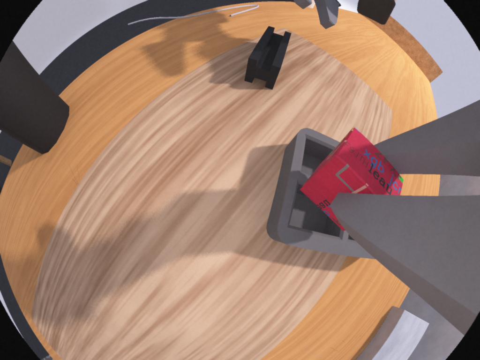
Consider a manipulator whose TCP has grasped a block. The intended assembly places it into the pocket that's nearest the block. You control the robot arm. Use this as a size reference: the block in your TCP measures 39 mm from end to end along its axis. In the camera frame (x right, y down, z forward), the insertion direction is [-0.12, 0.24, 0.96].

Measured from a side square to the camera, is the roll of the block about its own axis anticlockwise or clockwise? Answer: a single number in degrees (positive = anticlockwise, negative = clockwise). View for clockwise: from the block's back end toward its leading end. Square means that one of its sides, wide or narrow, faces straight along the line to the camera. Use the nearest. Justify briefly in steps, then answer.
Across its leading end, its midline runs from (310, 177) to (350, 215)
Square to the camera, that would run from (317, 171) to (344, 222)
So it's rolled about 22° anticlockwise
Final answer: +22
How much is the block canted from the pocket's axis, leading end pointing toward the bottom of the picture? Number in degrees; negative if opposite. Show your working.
Leading end at (331, 196)
30 mm back along its center line: (363, 177)
If it were straight, that would be at (368, 186)
The difference has a component of 9.6 px toward the top of the picture
At about 2.22 px/mm, that's 9.6 / 2.22 = 4.3 mm
Its back end leans asin(4.3 / 30) = 8° that way, so its leading end points toward the bottom of the picture
Final answer: +8
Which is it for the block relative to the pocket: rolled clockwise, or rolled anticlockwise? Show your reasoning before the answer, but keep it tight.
Across its leading end, its midline runs from (310, 177) to (350, 215)
Matched to the pocket, that would run from (305, 189) to (353, 203)
So it's rolled about 29° clockwise
Final answer: clockwise
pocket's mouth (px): (322, 211)
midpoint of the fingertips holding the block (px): (352, 182)
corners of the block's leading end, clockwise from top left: (319, 166), (357, 202), (342, 229), (300, 189)
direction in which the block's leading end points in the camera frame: [-0.05, 0.37, 0.93]
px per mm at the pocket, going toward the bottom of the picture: 1.6
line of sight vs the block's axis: 36 deg
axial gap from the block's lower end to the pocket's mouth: 10.3 mm
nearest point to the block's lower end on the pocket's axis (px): (331, 210)
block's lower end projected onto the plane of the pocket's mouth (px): (322, 199)
